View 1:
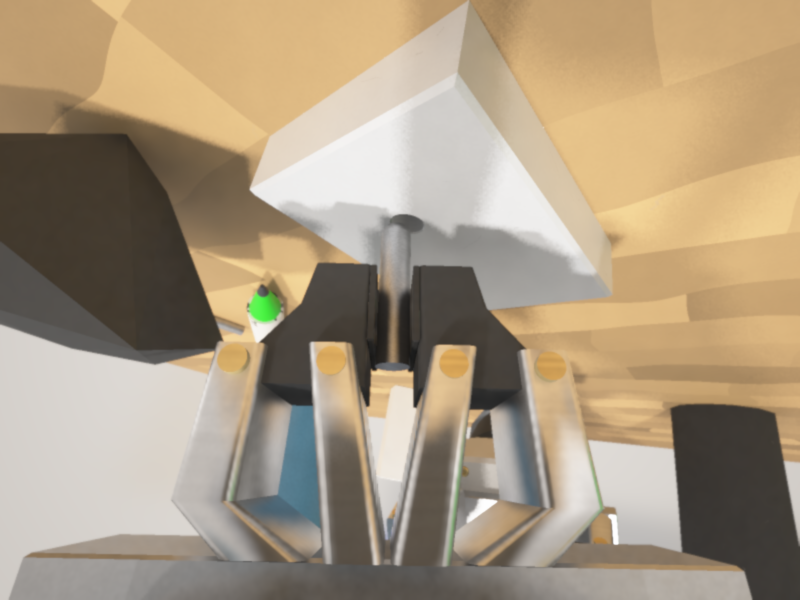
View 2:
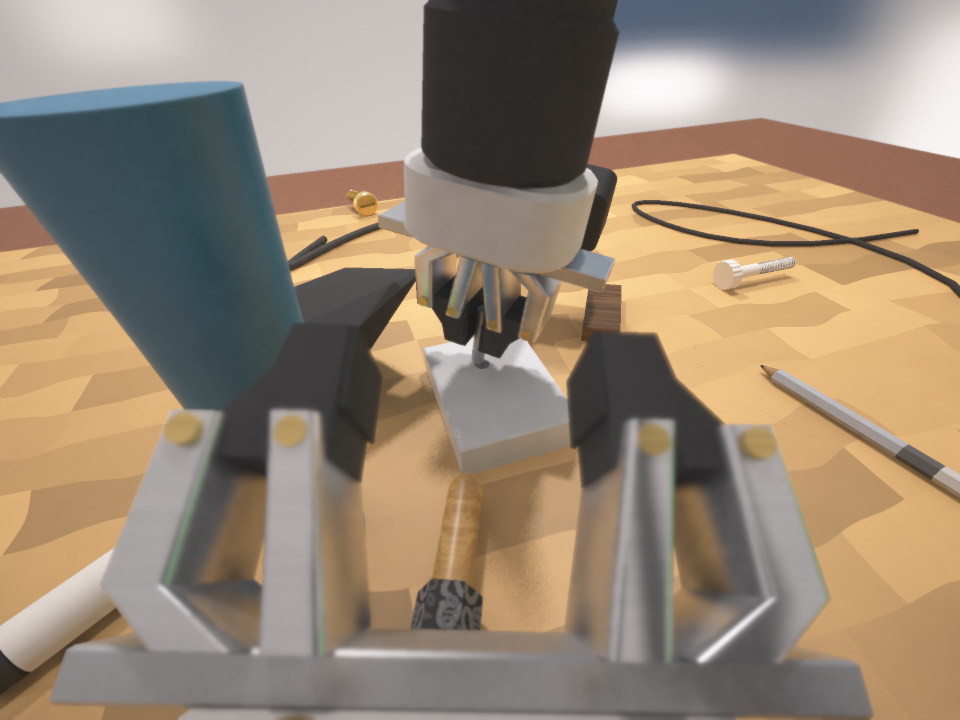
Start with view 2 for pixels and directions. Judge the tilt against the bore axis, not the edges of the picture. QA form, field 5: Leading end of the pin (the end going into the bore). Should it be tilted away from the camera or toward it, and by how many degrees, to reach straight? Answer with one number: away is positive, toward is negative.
-2°
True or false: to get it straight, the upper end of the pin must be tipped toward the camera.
False
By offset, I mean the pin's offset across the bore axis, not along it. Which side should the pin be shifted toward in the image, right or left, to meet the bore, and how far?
Right, 2.4 mm
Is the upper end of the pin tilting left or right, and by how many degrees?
Right, 9 degrees
